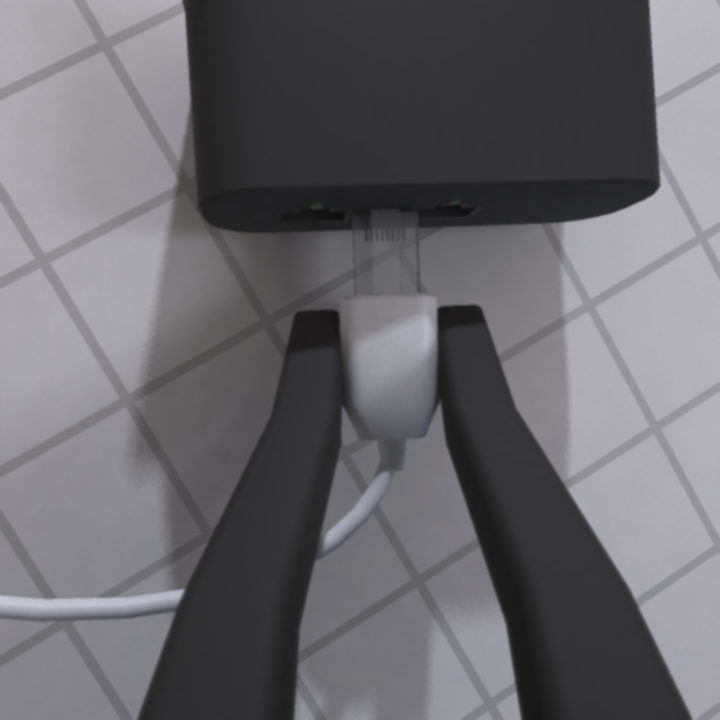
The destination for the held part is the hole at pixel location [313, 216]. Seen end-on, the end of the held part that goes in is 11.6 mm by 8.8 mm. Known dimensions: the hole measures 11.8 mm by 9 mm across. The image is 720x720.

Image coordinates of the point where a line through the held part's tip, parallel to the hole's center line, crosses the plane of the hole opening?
(384, 214)
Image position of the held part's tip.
(384, 215)
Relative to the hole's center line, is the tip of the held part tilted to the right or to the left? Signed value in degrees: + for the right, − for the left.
+2
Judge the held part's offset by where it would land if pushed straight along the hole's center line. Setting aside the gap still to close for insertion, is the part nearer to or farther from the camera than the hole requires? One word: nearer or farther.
farther
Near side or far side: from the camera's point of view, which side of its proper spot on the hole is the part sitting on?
Far side
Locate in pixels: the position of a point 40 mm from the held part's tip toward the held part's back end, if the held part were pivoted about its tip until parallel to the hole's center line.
(398, 434)
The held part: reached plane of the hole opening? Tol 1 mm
yes
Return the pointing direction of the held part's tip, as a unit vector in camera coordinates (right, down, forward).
[-0.03, -1.00, 0.00]
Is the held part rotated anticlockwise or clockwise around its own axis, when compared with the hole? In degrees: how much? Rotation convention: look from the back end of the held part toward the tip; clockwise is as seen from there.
anticlockwise, 9°
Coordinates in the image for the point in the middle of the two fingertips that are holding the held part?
(388, 330)
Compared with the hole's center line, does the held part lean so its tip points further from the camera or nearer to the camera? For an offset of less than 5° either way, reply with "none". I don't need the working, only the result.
none
